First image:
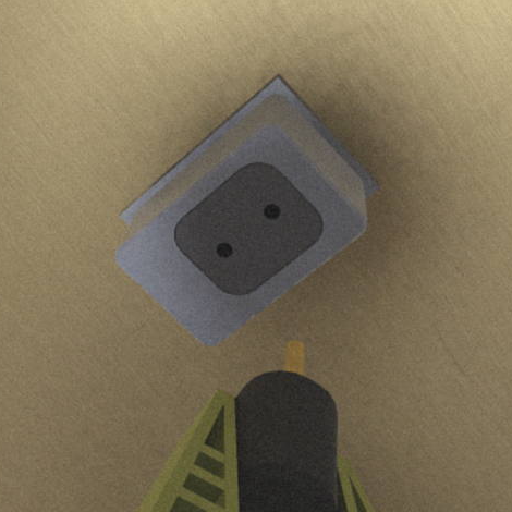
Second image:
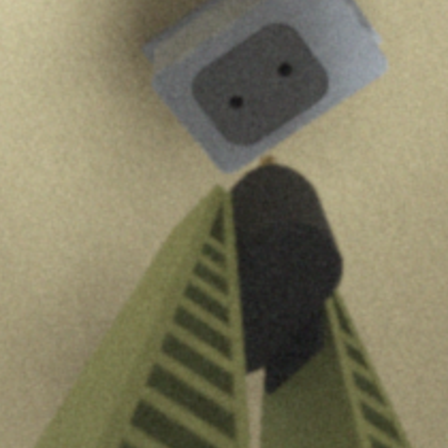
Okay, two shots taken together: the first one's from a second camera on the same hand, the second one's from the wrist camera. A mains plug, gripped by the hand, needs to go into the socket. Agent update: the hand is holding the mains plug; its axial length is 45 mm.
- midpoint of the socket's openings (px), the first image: (247,231)
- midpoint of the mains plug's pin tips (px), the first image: (271,376)
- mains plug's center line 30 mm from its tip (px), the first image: (259,477)
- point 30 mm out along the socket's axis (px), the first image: (238,280)
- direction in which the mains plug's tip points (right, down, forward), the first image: [0.08, -0.44, 0.89]
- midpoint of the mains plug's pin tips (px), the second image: (241,192)
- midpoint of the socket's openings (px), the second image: (260,85)
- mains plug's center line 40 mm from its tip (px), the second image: (260,290)
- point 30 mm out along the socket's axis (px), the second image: (270,125)
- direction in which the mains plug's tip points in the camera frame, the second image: [-0.10, -0.24, 0.97]
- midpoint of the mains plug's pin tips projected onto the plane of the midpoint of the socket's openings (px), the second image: (226,80)
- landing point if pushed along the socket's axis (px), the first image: (285,234)
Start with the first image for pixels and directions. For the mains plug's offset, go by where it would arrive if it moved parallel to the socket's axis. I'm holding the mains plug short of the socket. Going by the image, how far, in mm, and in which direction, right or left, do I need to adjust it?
11.0 mm, left
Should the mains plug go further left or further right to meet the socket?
left
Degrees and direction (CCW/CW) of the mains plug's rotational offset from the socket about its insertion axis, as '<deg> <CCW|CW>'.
15 CCW
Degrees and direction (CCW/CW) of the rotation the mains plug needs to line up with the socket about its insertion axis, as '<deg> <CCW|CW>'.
15 CW
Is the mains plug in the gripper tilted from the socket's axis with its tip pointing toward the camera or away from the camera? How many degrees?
toward, 3°
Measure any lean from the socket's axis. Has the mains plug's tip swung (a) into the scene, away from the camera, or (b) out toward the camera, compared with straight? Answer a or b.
b
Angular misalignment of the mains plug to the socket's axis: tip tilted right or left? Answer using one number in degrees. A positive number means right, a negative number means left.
0
